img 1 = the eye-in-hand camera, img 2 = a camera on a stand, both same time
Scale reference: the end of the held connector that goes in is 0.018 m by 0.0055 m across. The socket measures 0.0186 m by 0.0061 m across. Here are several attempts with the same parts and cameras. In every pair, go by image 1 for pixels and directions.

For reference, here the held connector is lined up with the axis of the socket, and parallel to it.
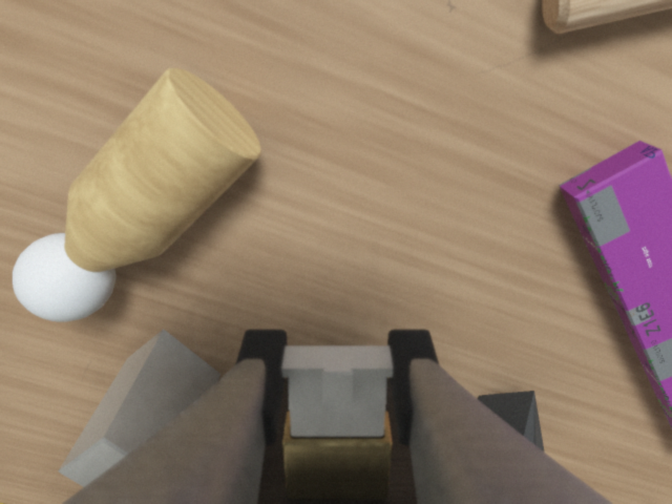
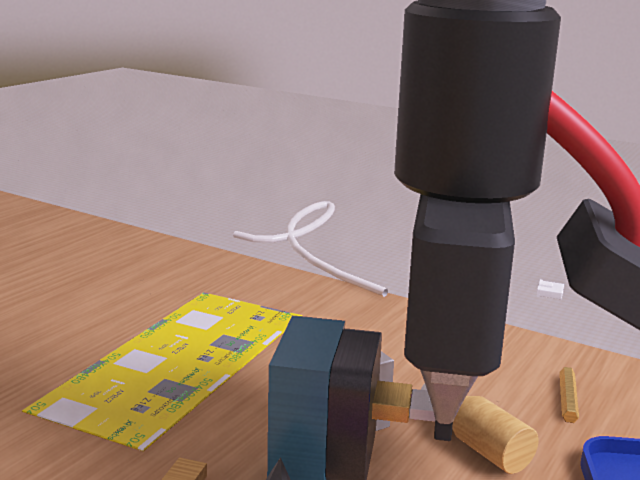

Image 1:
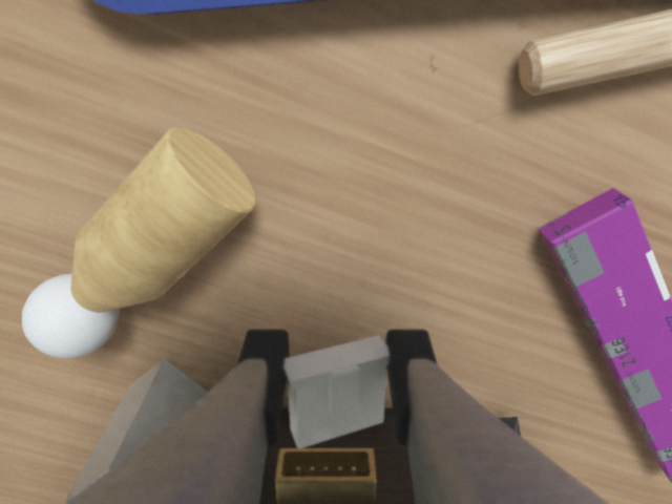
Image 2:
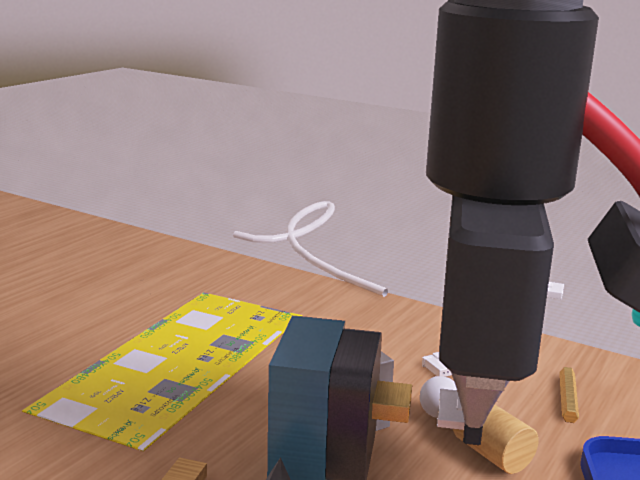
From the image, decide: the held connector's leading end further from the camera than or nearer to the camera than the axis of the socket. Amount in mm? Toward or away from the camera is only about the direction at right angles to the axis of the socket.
Nearer, 1.1 mm
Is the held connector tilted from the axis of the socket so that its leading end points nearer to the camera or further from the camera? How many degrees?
0°
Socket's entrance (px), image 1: (326, 463)
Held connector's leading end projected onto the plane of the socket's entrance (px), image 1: (337, 468)

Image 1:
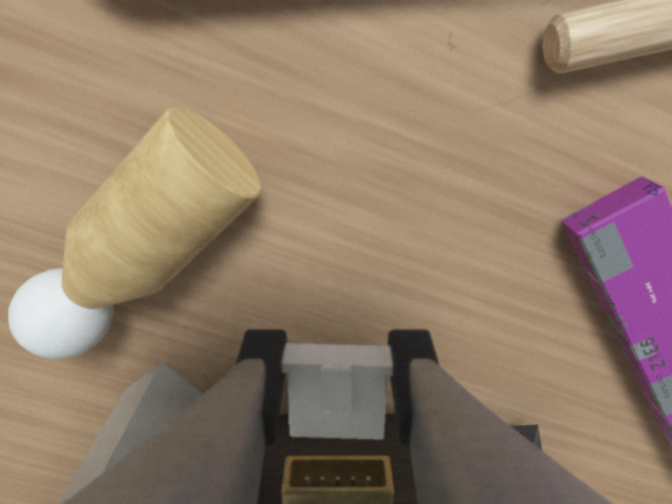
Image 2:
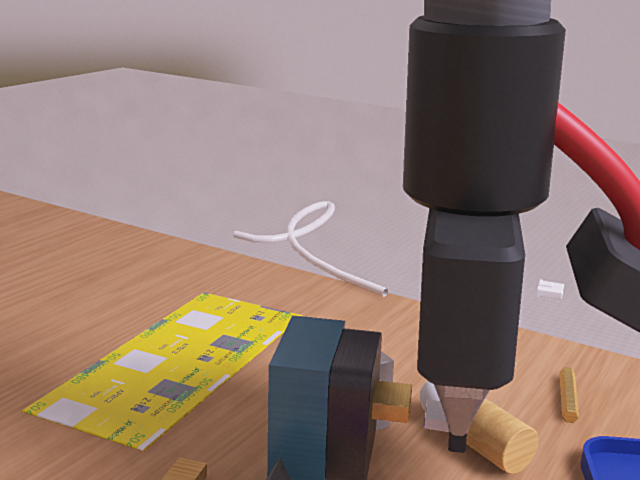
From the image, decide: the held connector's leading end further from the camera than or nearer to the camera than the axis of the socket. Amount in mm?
Further, 4.4 mm
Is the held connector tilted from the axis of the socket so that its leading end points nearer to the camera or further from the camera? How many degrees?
Nearer, 3°
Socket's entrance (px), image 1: (337, 472)
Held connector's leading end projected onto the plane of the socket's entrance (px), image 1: (337, 453)

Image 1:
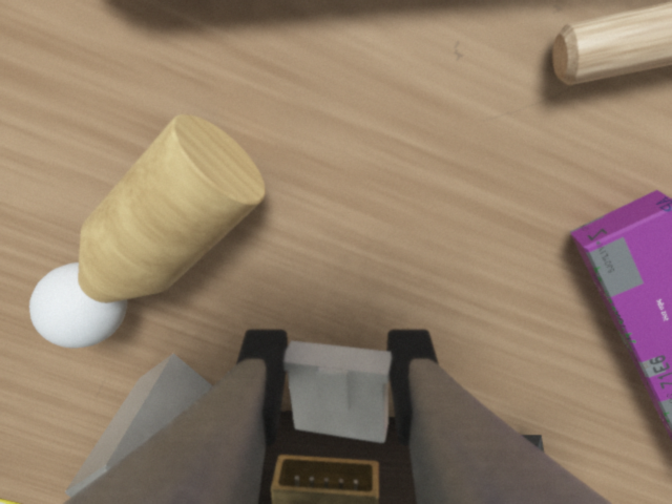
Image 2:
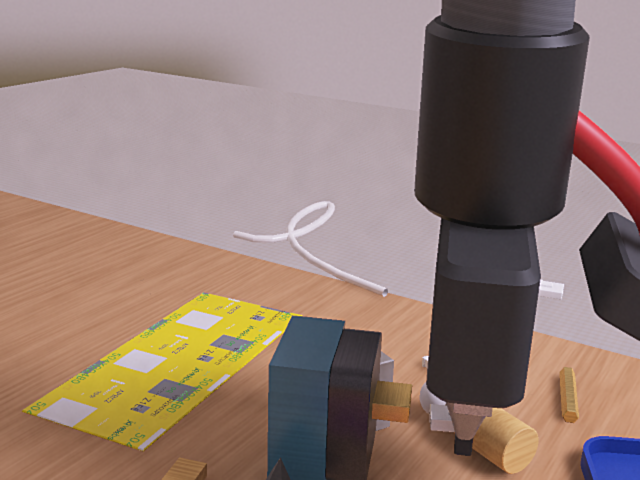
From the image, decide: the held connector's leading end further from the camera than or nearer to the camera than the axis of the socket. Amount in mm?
Further, 3.9 mm
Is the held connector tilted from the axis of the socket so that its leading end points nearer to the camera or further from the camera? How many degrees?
0°
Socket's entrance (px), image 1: (326, 474)
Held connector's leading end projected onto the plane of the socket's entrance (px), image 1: (341, 457)

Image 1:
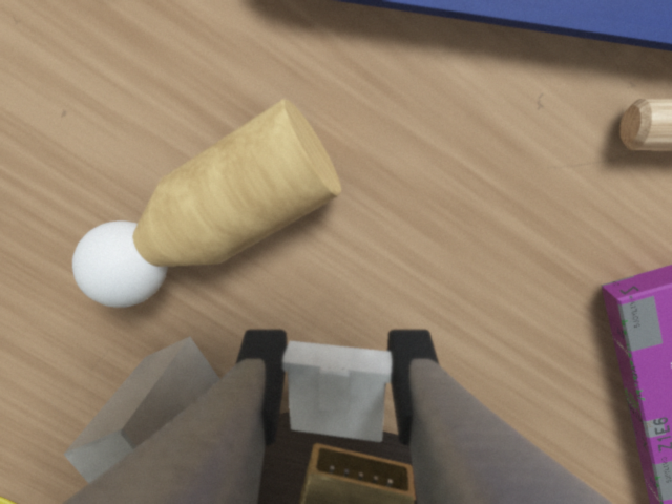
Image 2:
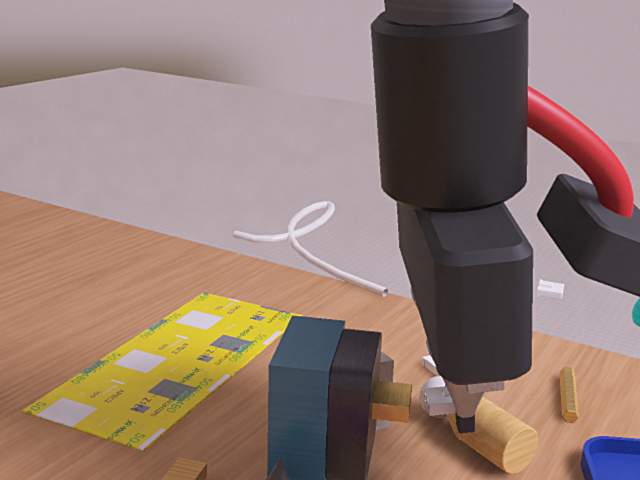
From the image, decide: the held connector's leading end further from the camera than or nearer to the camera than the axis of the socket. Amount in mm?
Further, 1.2 mm
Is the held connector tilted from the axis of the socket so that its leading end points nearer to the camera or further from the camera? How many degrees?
Further, 9°
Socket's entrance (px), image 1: (363, 468)
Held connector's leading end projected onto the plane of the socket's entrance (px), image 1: (330, 452)

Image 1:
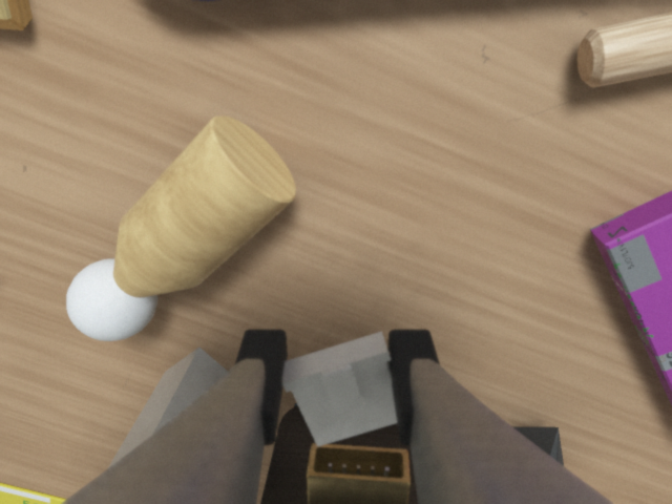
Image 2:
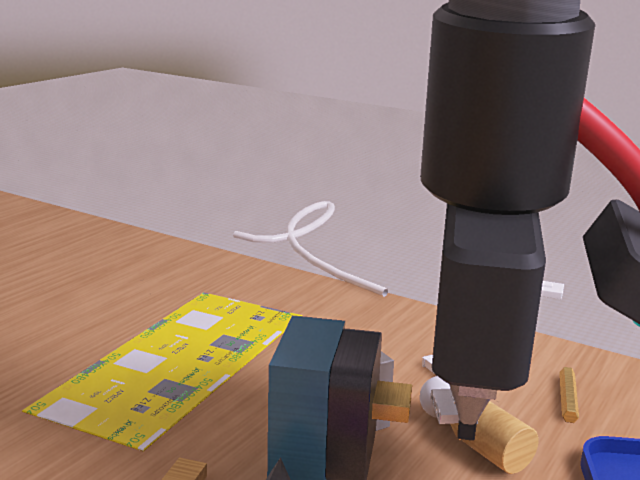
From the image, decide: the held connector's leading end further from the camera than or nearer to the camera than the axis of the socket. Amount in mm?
Further, 0.1 mm
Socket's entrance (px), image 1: (358, 462)
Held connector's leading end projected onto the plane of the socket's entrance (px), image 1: (358, 461)
